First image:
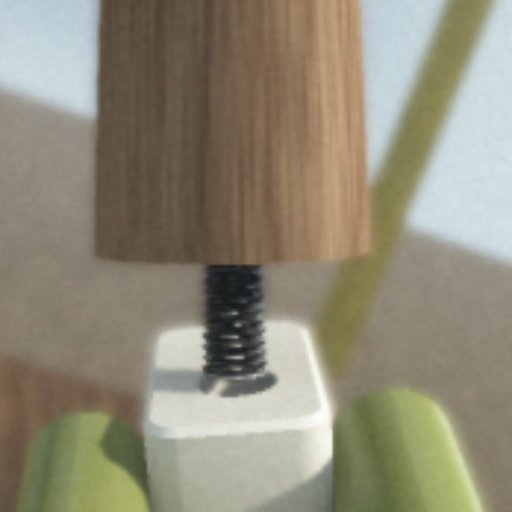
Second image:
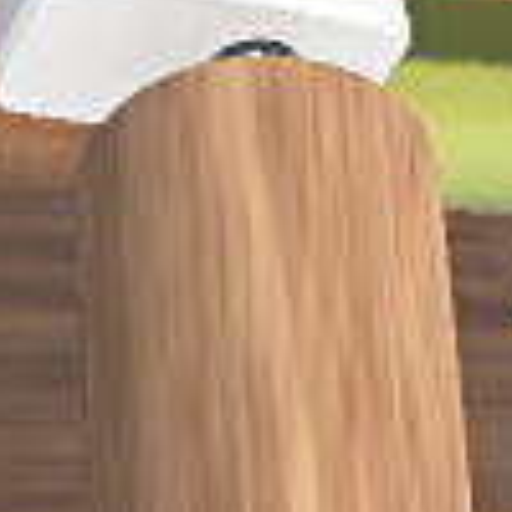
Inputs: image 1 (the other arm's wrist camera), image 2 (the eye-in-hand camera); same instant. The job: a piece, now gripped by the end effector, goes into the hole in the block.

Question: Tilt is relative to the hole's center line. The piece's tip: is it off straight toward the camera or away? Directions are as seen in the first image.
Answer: Toward, by 9°.

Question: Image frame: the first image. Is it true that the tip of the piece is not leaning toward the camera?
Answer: No

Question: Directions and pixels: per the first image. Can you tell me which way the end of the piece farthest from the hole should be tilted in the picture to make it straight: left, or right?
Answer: Left
